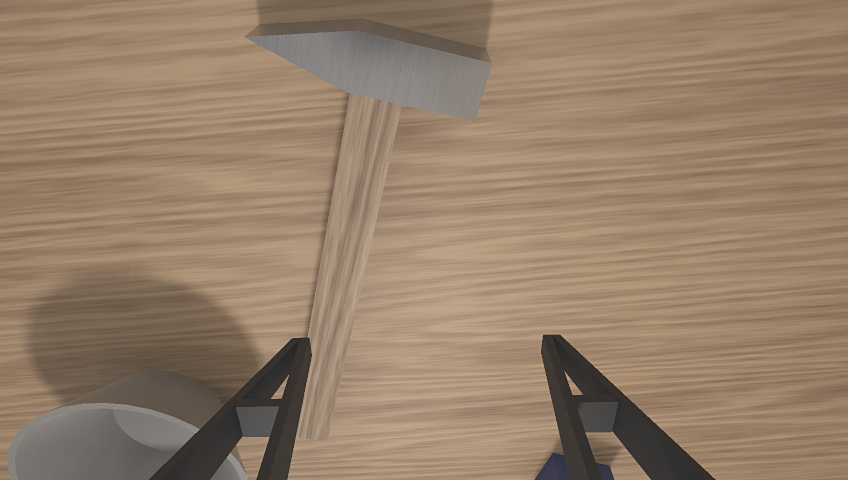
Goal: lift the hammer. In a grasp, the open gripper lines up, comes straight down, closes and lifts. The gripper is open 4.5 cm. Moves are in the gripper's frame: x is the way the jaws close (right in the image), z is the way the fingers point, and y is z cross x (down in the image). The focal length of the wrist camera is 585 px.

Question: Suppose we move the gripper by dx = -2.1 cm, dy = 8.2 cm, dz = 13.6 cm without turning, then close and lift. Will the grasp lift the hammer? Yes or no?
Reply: No

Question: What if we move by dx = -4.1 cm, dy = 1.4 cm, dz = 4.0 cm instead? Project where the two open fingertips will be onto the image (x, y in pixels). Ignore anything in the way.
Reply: (185, 286) and (354, 284)

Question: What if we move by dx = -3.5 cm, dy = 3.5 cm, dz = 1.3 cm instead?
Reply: (193, 421) and (376, 418)
